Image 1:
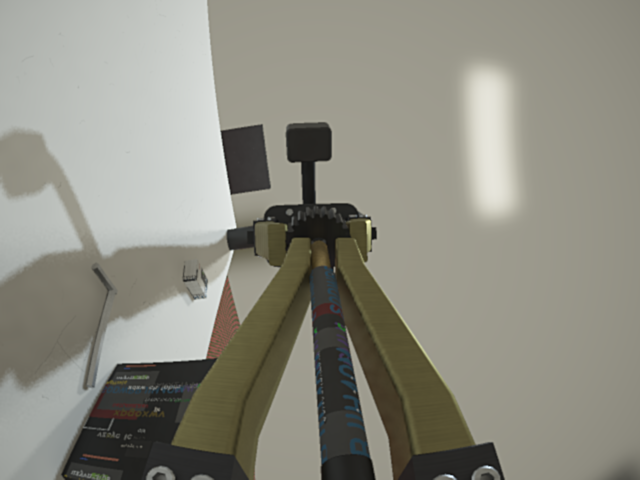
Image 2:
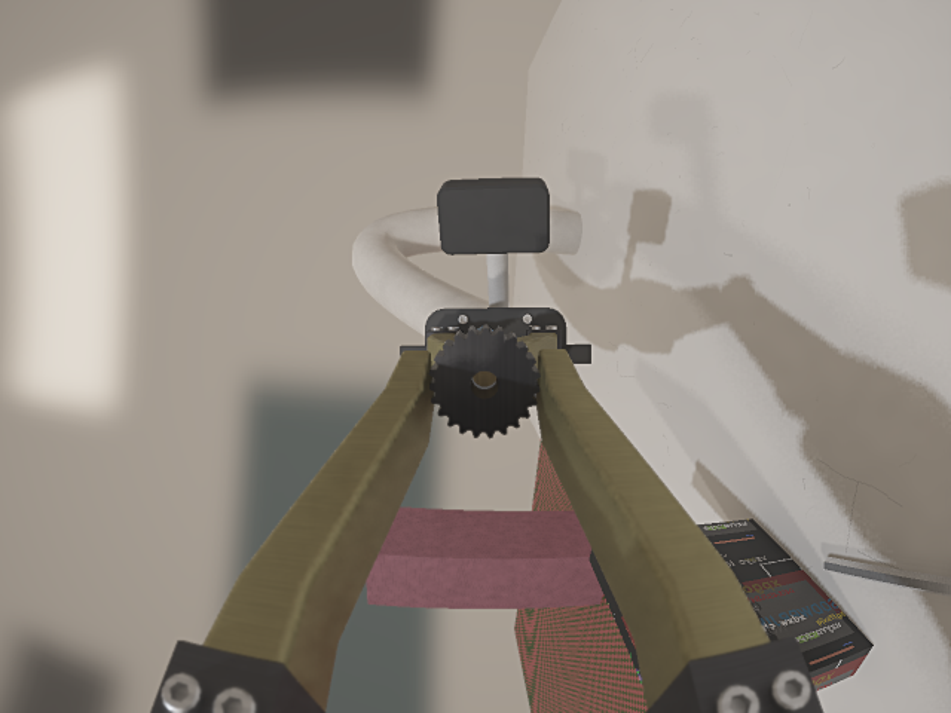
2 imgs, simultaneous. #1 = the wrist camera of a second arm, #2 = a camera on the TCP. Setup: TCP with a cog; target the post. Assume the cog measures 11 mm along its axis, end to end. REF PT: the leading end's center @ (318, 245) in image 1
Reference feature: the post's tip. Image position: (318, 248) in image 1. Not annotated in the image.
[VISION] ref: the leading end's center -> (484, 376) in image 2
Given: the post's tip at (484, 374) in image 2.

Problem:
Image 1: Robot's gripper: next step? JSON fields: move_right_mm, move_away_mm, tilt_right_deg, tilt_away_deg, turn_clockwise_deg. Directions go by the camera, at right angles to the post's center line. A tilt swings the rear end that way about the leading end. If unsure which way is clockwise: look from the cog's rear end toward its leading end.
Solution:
{"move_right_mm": -0.1, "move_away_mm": 0.1, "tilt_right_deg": 0, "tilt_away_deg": 0, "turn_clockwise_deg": 0}
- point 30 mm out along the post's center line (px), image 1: (315, 223)
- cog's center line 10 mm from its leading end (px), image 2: (484, 384)
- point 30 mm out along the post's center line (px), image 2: (484, 401)
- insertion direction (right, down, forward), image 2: [0.02, -0.16, 0.99]
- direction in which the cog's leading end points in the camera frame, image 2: [0.02, -0.16, 0.99]
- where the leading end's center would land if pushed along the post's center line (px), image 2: (484, 374)
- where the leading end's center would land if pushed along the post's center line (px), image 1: (318, 248)
